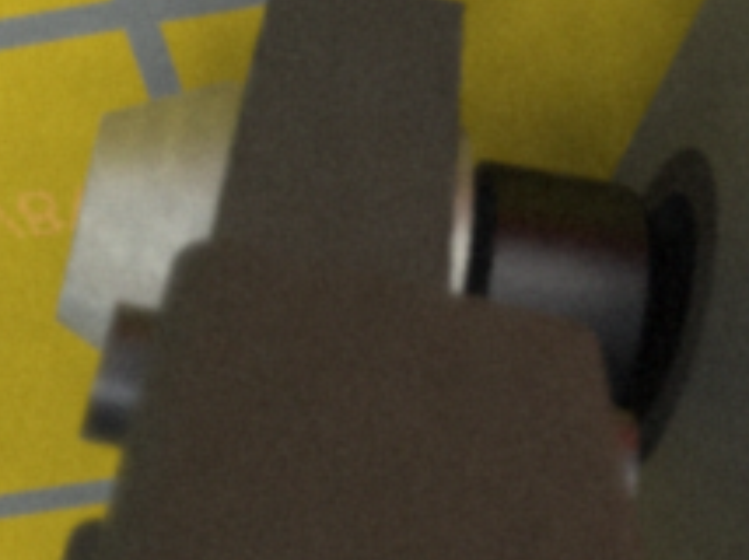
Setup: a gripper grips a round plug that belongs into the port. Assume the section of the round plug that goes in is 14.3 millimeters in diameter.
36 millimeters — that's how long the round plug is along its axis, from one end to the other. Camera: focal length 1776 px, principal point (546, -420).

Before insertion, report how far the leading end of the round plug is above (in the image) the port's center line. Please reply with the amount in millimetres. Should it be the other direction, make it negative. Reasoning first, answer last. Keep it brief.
Leading end at (642, 304), port at (652, 306)
Gap along the axis ≈ 0.7 mm
Pushed straight in, it lands at (652, 307)
Its miss has a component of 1.1 px down in the image
Scale that way ≈ 16.53 px/mm
Offset = 1.1 / 16.53 = 0.1 mm
Final answer: -0.1

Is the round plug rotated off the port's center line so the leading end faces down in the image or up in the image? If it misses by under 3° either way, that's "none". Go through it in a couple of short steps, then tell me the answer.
Leading end at (642, 304)
30 mm back along its center line: (180, 230)
If it were straight, that would be at (197, 168)
The difference has a component of 64.6 px down in the image
At about 17.38 px/mm, that's 64.6 / 17.38 = 3.7 mm
Its rear end leans asin(3.7 / 30) = 7° that way, so its leading end points up in the image
Final answer: up
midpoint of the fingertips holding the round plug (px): (311, 176)
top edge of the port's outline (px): (680, 192)
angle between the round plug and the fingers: 85°
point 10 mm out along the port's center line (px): (508, 262)
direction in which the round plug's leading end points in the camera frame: [0.96, 0.23, 0.19]
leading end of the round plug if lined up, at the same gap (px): (642, 303)
